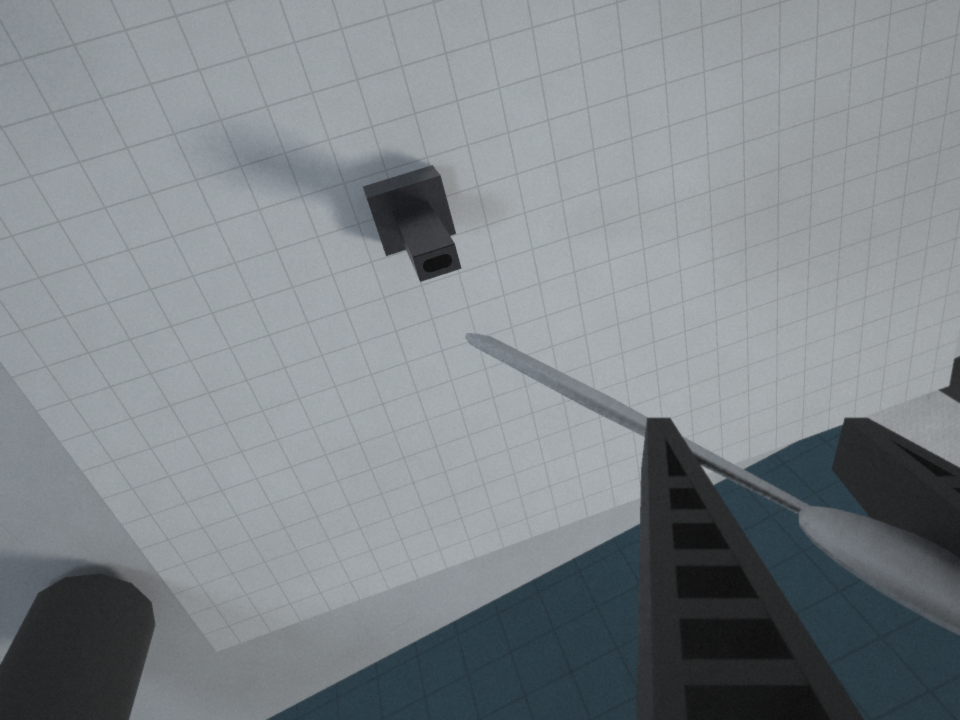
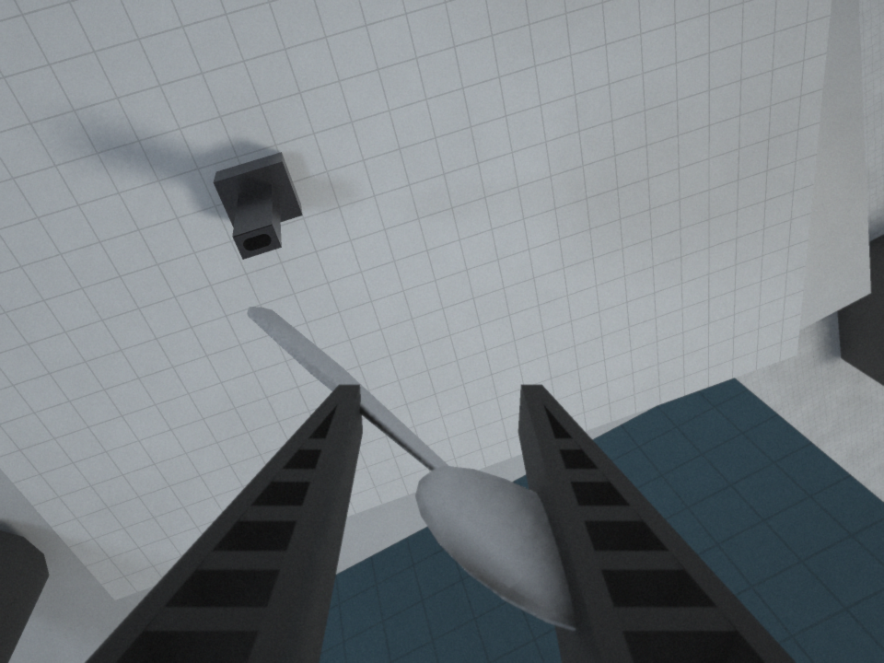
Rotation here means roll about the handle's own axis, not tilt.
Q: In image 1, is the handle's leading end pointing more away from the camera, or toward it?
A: away
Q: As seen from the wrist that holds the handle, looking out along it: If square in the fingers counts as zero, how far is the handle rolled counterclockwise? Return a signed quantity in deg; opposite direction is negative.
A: -16
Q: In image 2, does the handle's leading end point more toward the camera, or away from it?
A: away
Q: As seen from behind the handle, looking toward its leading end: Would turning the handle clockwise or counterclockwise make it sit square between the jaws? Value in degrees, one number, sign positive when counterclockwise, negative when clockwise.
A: 16
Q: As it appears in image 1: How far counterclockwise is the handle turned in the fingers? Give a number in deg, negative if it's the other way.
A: -16
